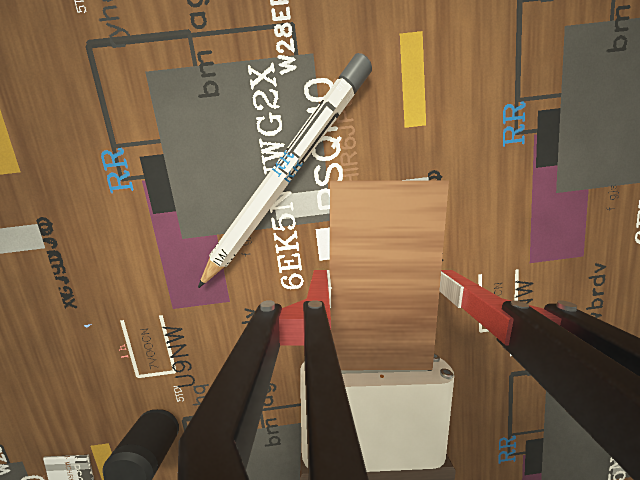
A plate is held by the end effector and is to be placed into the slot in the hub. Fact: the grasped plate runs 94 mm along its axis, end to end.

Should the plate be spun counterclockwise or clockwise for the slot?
Counterclockwise
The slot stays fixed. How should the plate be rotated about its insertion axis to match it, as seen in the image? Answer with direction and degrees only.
counterclockwise 2 degrees
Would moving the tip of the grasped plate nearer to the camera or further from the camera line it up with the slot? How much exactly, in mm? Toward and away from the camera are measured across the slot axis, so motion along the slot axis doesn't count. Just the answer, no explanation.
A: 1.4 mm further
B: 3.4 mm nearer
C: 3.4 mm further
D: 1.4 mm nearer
A
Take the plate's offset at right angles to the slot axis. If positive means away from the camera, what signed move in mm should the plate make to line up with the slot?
+1.4 mm
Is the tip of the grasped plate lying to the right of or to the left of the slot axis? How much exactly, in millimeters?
Right, 0.6 mm
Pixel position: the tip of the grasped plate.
(380, 368)
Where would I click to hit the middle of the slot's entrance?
(379, 369)
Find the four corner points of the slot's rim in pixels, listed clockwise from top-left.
(326, 368), (427, 365), (432, 371), (327, 374)
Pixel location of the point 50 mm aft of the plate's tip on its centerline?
(384, 275)
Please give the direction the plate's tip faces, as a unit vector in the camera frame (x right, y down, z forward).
[0.00, 0.99, 0.17]
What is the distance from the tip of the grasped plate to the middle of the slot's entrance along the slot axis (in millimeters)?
1.8 mm
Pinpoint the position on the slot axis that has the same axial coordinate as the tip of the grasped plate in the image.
(379, 366)
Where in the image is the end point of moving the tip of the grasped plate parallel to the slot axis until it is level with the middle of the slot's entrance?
(380, 371)
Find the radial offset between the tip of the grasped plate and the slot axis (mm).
1.5 mm
